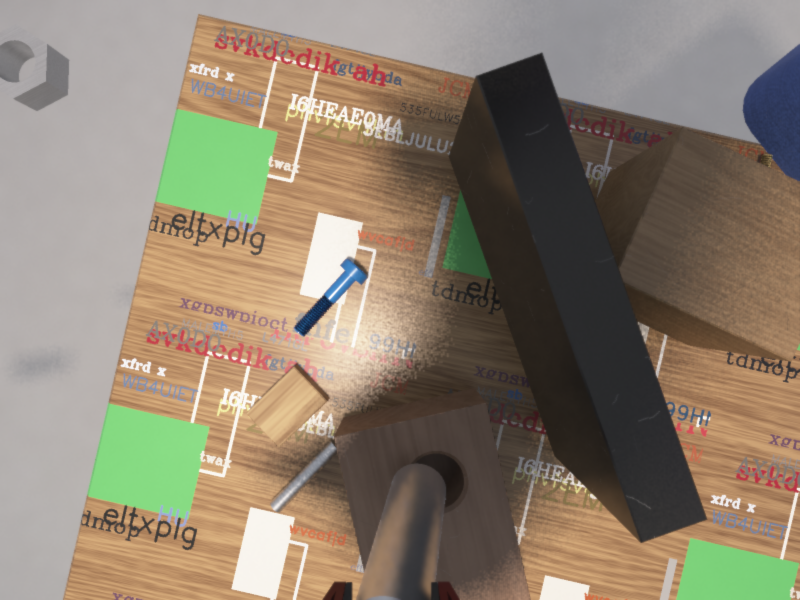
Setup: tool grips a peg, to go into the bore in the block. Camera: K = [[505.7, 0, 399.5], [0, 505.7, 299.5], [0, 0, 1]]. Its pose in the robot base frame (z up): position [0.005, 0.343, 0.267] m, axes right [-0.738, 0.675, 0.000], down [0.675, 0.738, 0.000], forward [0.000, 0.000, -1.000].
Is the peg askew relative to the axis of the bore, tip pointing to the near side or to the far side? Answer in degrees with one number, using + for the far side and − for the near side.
-11
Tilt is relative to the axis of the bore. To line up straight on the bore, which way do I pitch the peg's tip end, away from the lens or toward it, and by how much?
Away from the lens, 11°
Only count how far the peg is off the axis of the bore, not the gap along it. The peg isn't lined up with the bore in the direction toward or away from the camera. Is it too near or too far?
Too near
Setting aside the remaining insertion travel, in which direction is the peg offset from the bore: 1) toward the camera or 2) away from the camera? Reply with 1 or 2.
1
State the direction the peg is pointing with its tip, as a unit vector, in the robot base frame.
[-0.26, -0.05, -0.96]
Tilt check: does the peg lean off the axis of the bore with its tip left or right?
right
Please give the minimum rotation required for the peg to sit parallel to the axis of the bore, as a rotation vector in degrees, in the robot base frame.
[3, -15, 0]
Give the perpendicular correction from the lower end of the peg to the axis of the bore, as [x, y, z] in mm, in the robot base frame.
[-5.8, 5.5, 0.0]
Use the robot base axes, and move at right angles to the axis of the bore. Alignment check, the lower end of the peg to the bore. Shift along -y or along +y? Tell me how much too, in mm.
5.5 mm +y
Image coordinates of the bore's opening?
(436,482)
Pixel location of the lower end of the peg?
(419,485)
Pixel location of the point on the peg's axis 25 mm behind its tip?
(411,521)
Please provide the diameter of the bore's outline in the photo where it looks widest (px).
56
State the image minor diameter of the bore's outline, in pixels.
56
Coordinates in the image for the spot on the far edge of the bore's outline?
(440,510)
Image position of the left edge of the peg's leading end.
(397,486)
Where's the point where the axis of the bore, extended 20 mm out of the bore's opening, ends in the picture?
(440,500)
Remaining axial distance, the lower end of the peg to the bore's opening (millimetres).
4.3 mm
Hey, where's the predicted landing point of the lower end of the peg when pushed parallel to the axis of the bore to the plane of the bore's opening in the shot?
(418,482)
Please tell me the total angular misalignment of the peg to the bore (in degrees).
16
